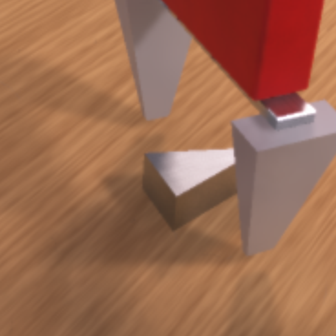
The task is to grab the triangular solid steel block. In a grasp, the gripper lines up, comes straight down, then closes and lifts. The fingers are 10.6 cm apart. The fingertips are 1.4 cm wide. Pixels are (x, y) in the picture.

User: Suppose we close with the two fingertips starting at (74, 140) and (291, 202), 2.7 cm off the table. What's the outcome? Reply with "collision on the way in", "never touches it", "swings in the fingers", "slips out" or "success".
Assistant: never touches it
